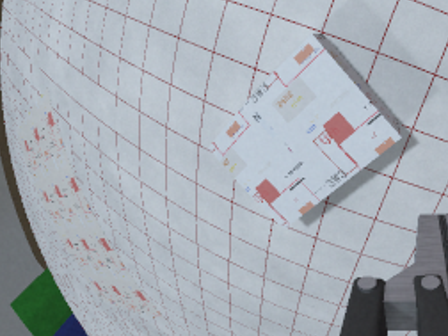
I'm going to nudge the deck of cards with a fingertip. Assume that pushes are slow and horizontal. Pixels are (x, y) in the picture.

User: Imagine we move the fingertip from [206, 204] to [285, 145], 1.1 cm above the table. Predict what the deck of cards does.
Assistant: It slides along with almost no turn.
